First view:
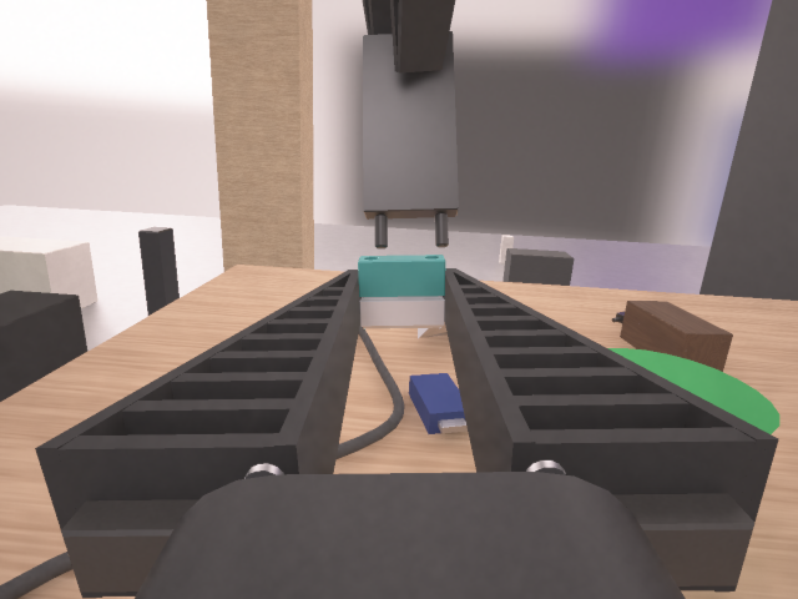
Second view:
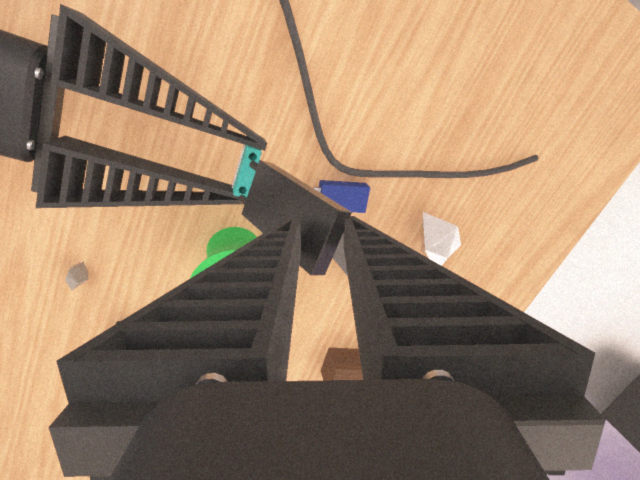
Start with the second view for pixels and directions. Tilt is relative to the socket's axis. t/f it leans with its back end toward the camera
false
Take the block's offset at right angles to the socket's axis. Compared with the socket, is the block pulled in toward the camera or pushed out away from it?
Pushed out
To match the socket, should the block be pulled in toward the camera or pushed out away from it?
Pulled in
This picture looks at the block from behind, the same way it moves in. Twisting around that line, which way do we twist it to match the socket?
Counterclockwise.
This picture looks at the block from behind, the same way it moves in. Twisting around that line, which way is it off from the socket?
Clockwise.
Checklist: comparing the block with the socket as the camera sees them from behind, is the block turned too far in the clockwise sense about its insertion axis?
Yes
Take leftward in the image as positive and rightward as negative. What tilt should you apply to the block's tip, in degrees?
-21.2°
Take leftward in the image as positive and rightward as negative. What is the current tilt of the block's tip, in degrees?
21.2°
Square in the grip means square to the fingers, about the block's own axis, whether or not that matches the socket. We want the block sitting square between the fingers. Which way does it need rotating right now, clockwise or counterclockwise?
It needs rotating counterclockwise, by 28.7°.
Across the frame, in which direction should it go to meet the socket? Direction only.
right
